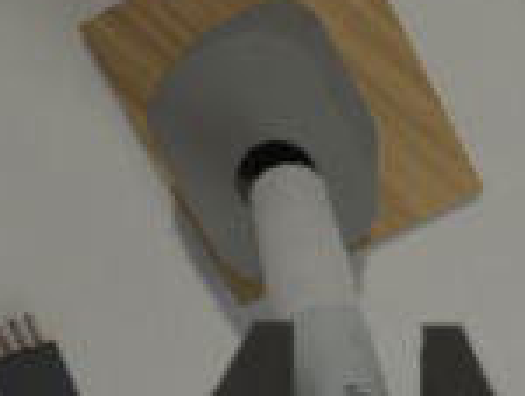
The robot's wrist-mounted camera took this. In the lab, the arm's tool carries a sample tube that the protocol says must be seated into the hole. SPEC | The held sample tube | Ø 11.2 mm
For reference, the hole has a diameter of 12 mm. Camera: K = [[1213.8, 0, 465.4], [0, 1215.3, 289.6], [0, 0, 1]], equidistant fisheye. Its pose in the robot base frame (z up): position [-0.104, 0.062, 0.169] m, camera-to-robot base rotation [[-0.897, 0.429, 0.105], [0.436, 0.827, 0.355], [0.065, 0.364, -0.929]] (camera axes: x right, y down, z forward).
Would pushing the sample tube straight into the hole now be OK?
No. Tilt the sample tube's rear end 14° left and 10° towards the camera, pivoting on its tip. Move the sample tube 2.0 mm left and 1.3 mm towards the camera. Then guide it straight in.

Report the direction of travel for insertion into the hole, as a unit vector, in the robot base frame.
[0.00, 0.00, -1.00]

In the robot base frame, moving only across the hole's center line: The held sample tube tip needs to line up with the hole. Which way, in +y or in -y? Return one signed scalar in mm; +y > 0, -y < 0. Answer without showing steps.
-2.3

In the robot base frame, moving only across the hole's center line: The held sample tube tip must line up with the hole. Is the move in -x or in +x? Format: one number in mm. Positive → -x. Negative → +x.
-0.6

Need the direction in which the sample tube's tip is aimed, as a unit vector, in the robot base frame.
[0.06, -0.30, -0.95]
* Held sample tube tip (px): (287, 195)
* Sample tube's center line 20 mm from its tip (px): (306, 273)
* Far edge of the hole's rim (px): (266, 218)
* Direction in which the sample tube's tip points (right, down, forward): [-0.24, -0.57, 0.79]
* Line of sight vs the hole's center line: 17°
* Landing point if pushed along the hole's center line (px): (288, 192)
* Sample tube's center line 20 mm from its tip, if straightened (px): (275, 241)
